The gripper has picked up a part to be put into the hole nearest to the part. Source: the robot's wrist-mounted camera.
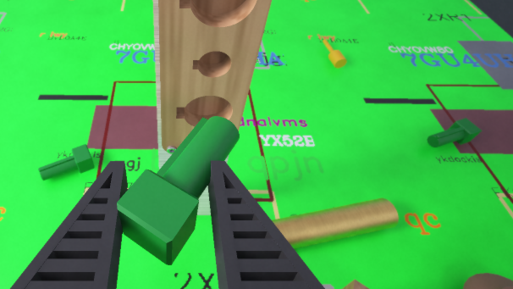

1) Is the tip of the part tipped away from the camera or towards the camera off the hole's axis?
away
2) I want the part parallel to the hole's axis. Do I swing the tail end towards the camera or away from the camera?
away
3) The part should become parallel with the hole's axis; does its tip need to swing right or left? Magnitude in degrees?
left, 33.2 deg
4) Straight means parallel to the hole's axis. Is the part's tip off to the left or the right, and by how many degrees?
The right, 33.2°
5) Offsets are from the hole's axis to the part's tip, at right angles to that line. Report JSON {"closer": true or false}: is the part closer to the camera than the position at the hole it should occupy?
{"closer": true}
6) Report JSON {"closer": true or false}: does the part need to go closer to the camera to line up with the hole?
{"closer": false}
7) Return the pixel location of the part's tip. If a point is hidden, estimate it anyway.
[223, 129]
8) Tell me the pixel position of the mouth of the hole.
[214, 64]
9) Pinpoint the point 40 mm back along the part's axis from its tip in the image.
[155, 220]
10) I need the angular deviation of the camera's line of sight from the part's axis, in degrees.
51.6 deg
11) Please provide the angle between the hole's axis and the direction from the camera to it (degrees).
40.2 deg
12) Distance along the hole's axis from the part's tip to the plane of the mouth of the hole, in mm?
35.9 mm
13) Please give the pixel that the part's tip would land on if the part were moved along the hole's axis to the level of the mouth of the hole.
[214, 62]
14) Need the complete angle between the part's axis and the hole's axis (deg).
34.3 deg
